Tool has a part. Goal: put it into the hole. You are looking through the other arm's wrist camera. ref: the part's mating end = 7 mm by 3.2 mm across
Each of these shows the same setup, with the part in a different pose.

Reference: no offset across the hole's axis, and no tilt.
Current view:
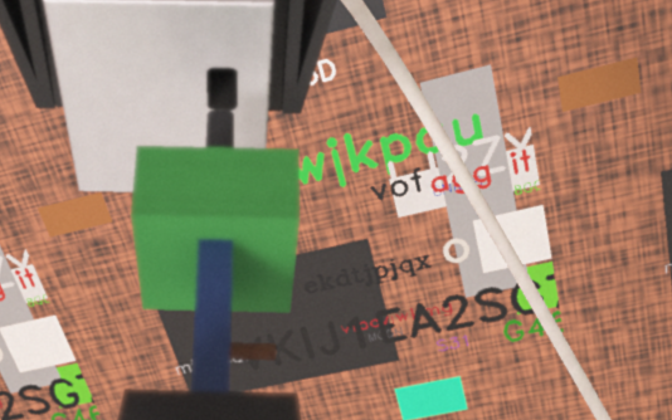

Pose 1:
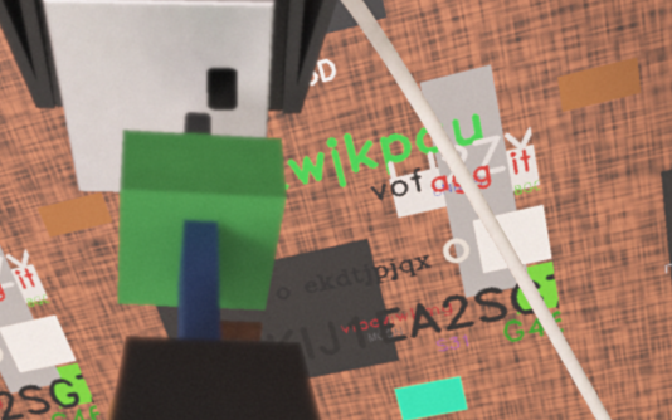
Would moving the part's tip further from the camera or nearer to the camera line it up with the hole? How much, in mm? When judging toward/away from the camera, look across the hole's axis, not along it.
Nearer, 2.3 mm

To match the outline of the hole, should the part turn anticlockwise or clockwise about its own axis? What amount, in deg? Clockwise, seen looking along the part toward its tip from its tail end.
Anticlockwise, 5 degrees

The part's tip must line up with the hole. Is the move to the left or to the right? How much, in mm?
Right, 3.0 mm
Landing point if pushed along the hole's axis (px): (197, 101)

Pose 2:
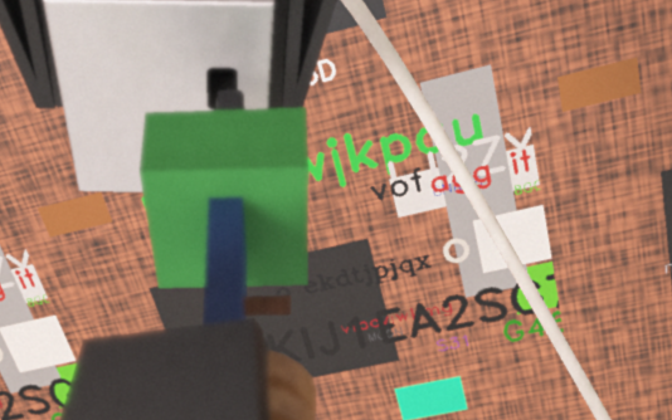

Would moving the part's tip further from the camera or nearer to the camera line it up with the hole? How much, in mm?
Further, 0.1 mm

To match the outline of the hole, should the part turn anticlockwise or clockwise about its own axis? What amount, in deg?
Clockwise, 4 degrees

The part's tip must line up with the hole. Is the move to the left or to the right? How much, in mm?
Left, 1.2 mm
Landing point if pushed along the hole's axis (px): (232, 89)

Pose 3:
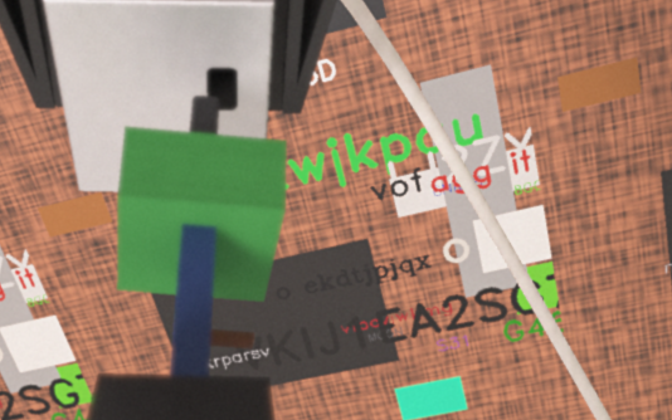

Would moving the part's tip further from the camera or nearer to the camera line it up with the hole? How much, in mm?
Further, 0.8 mm

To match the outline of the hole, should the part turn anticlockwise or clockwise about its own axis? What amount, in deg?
Anticlockwise, 5 degrees

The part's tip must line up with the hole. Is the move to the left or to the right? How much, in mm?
Right, 2.1 mm
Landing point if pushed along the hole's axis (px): (205, 84)

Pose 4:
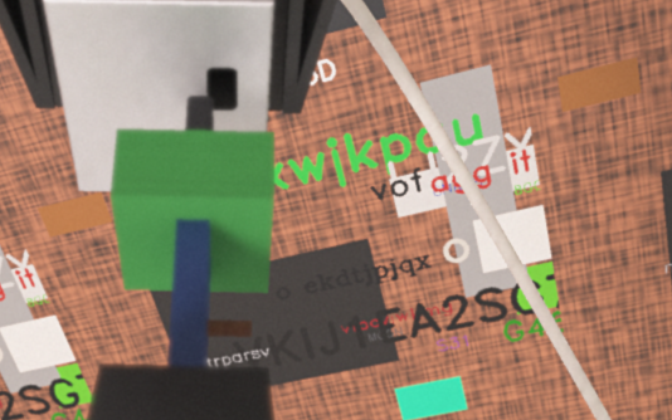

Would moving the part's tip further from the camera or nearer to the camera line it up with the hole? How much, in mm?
Nearer, 1.8 mm

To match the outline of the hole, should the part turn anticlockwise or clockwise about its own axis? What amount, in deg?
0 degrees

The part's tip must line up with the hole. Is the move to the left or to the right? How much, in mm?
Right, 2.5 mm
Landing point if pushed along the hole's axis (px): (201, 98)

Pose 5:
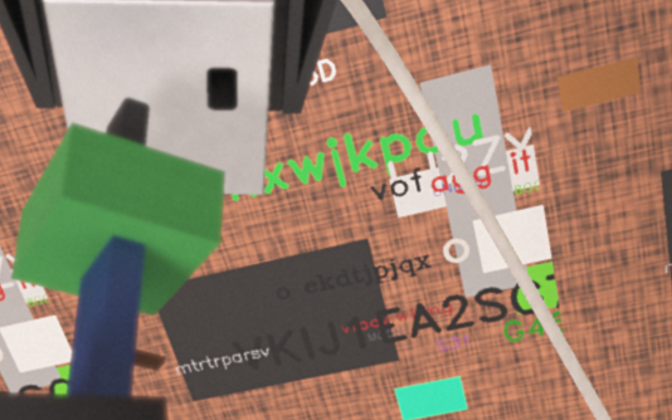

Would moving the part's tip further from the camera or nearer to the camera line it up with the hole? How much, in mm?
Further, 2.2 mm

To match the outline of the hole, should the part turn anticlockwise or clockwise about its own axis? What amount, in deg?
Anticlockwise, 26 degrees

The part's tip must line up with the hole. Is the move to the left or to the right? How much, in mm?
Right, 11.2 mm
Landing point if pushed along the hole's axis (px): (132, 69)
